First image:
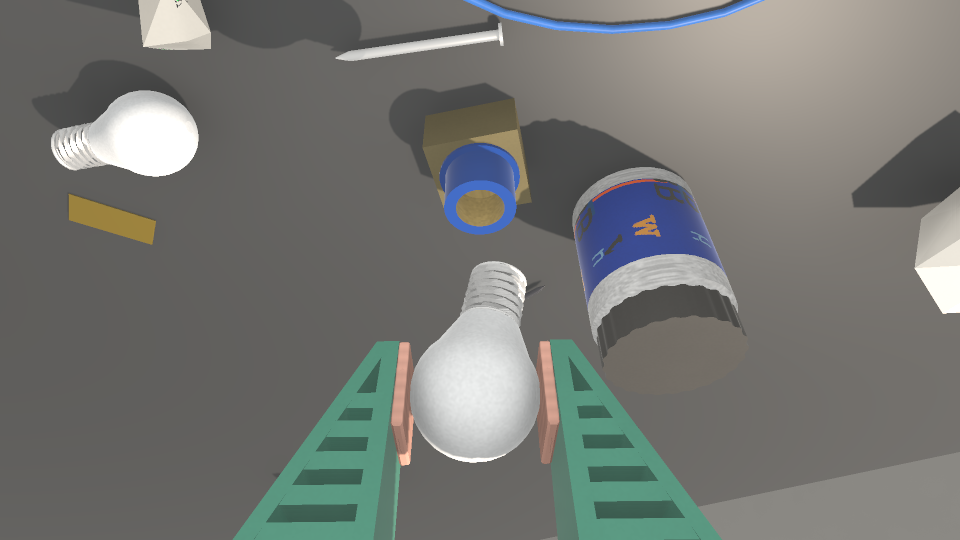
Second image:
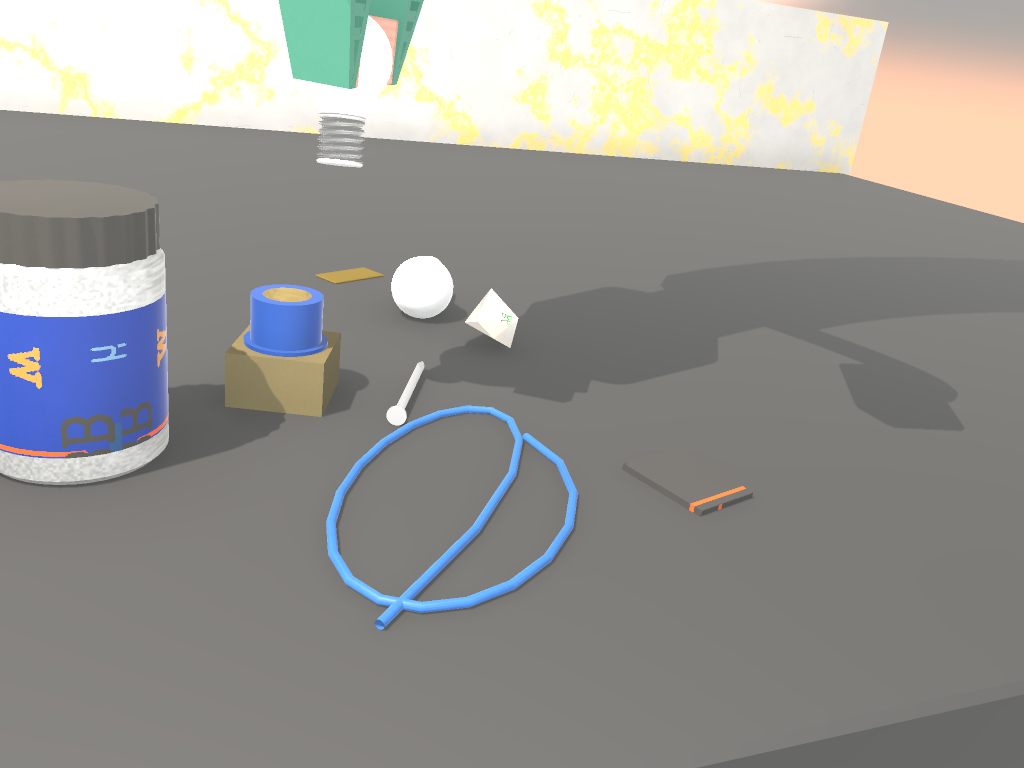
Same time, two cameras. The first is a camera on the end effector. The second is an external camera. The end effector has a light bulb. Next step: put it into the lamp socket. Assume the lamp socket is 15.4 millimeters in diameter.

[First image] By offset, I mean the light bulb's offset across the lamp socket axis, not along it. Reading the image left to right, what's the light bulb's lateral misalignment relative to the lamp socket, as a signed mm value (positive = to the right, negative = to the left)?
+4.5 mm

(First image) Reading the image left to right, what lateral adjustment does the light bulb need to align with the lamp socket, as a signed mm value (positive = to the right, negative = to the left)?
-4.5 mm

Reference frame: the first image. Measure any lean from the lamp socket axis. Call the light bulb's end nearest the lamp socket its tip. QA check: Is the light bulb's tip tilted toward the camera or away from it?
The tip is tilted 4° toward the camera.

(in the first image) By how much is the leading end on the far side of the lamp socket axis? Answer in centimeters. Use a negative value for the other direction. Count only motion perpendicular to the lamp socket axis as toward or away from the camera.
-1.69

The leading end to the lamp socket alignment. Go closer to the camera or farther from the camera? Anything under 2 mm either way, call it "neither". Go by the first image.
Farther

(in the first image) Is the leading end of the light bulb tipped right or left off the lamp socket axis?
Right
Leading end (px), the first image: (498, 278)
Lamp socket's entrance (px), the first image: (480, 208)
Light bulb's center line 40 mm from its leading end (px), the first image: (465, 438)
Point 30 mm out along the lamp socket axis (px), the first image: (481, 280)
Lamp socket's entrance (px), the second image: (287, 294)
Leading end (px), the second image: (339, 164)
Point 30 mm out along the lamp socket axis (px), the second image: (290, 201)
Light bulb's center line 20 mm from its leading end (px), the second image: (343, 94)
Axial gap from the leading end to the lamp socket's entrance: 4.42 cm
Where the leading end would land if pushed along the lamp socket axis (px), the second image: (332, 307)
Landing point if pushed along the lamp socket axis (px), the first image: (493, 164)
